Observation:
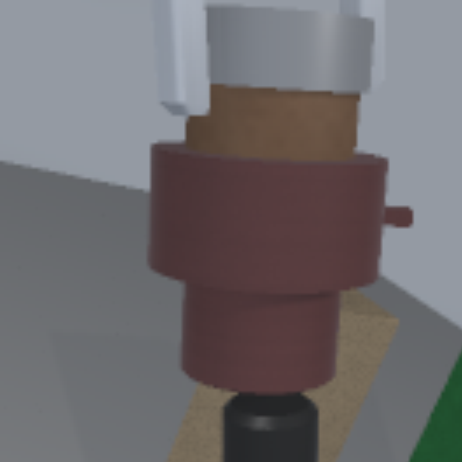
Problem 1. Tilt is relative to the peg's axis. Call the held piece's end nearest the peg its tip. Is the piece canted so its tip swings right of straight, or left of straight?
Left
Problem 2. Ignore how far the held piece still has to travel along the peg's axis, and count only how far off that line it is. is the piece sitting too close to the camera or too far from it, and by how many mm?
too far from the camera, 2.3 mm
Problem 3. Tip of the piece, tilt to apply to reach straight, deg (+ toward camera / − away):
-2°
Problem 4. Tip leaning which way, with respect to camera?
Toward the camera.
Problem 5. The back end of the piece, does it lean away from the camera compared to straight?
Yes
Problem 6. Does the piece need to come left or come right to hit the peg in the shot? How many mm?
Right, 2.0 mm
